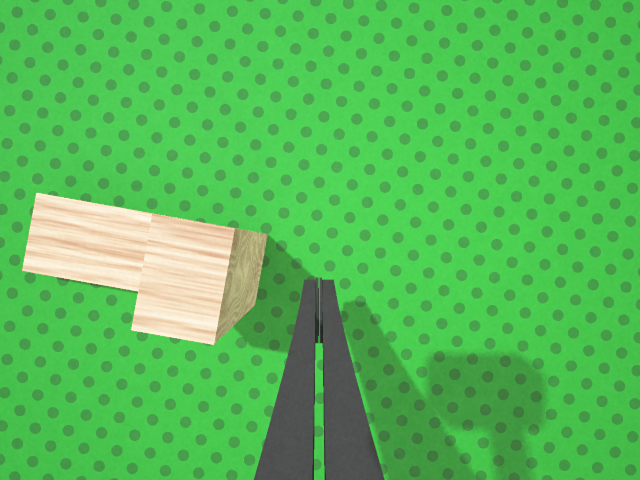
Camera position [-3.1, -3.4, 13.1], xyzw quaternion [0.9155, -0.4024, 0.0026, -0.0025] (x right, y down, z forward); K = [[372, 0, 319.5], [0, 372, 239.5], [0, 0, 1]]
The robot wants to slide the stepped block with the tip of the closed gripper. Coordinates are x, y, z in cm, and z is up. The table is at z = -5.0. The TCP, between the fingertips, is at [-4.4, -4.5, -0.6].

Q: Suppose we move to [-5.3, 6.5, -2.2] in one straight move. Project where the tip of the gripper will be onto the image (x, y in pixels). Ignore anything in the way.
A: [105, 118]

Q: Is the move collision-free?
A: No.
